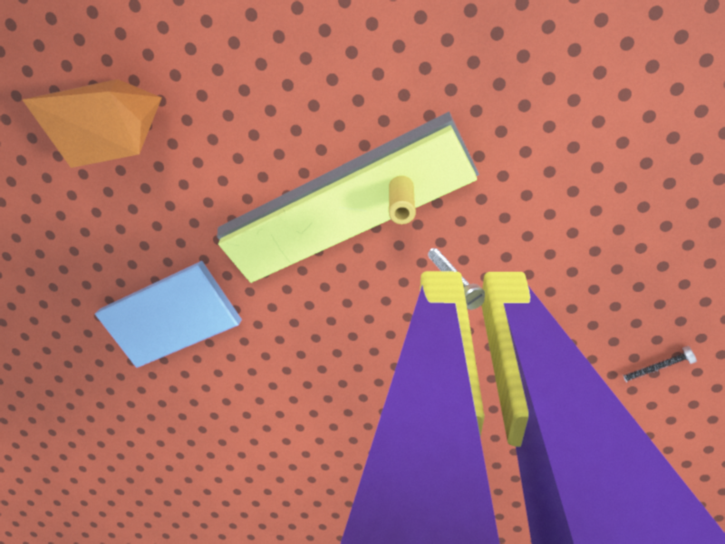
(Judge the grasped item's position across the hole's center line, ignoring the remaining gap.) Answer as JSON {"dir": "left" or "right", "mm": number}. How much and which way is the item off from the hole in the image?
{"dir": "right", "mm": 8}
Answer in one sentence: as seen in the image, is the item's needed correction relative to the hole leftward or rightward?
Its needed correction is leftward.
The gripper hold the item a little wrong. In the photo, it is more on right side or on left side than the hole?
Right side
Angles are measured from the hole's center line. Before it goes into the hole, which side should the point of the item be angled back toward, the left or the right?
It should be angled back toward the right.
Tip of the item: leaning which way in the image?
Left
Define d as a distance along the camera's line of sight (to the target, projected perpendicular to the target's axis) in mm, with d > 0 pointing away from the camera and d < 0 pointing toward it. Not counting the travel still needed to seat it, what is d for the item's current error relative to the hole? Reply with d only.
-2
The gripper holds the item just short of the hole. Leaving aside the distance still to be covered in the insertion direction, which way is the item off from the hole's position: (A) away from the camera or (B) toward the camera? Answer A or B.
B
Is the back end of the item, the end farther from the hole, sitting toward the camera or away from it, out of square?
Toward the camera
